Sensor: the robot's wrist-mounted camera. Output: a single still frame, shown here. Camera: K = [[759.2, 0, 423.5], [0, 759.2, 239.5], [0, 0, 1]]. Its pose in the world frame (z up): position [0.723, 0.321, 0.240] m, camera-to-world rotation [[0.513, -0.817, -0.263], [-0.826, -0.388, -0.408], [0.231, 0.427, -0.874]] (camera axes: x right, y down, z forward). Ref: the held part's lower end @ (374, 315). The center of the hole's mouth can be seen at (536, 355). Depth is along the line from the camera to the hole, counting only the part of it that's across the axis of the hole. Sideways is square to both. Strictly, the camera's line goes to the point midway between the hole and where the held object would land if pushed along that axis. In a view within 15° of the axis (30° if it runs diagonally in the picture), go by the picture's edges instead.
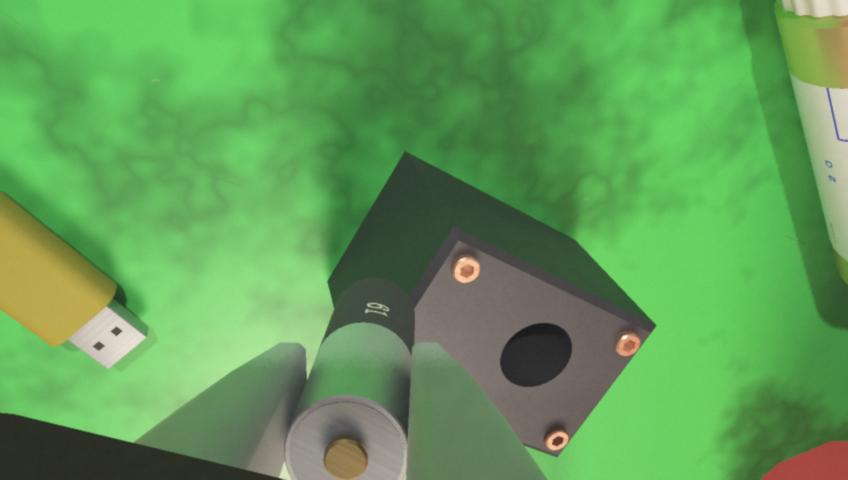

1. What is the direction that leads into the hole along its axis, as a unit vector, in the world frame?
[0.00, 0.00, -1.00]
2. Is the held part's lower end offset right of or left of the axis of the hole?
left
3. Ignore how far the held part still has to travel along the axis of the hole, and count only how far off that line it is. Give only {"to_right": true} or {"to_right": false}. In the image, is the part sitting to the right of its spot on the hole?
{"to_right": false}
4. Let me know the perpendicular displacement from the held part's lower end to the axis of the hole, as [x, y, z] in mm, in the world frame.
[4.2, -35.3, 0.0]
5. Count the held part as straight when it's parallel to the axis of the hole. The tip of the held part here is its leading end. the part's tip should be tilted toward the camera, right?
yes
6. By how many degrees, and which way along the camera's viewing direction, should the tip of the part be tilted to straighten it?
18° toward the camera
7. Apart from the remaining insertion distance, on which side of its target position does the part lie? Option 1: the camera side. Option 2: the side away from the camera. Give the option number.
1
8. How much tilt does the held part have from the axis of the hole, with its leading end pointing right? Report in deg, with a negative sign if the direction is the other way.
6
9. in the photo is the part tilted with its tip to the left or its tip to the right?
right
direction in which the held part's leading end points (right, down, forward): [0.00, -0.22, 0.98]
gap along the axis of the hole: 2 mm
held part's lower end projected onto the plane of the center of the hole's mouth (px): (372, 309)
